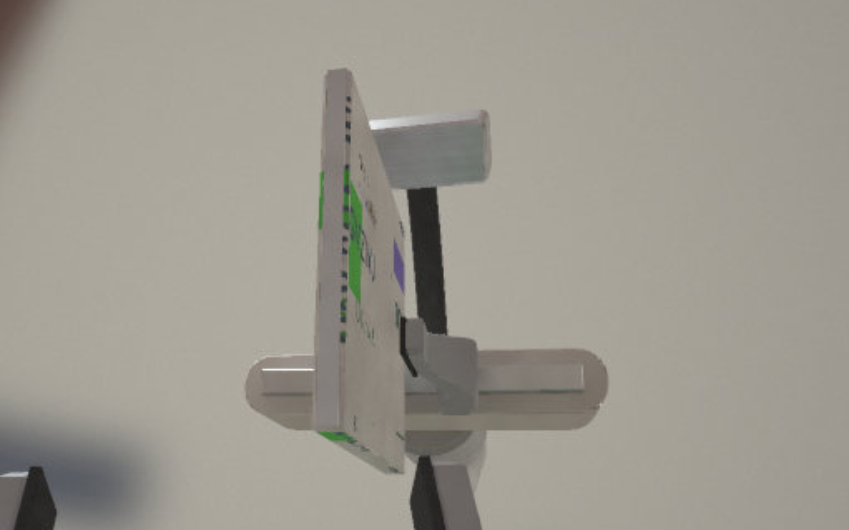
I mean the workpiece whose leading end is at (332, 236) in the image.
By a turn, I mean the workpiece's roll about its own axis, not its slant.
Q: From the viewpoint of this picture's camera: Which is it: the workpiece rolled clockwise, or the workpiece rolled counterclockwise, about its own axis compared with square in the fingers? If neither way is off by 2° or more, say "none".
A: none

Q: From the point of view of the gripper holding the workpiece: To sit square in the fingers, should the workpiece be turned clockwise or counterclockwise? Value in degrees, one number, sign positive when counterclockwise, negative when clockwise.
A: 0

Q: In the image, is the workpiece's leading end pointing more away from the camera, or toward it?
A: toward
